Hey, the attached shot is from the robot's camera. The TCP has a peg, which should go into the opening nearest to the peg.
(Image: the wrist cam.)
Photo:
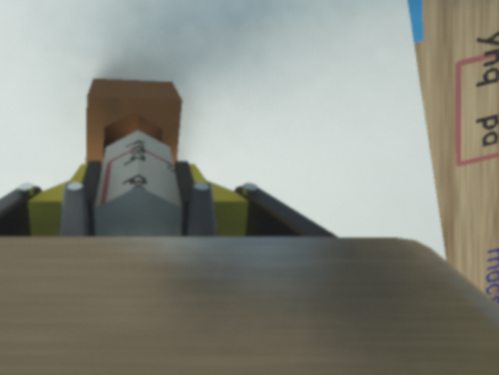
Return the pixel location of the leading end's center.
(138, 164)
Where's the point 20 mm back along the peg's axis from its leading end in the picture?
(138, 188)
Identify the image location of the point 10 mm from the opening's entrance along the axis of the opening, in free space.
(133, 153)
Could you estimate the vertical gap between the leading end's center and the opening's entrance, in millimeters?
16.0 mm
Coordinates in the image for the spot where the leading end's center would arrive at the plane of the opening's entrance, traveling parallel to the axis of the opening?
(136, 149)
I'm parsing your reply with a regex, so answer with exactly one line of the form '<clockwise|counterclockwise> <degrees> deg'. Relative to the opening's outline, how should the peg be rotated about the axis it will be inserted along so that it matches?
clockwise 3 deg
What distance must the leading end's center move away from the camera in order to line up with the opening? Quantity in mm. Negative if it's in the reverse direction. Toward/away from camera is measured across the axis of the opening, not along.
-2.5
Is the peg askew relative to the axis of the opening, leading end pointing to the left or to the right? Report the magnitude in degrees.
Right, 2 degrees
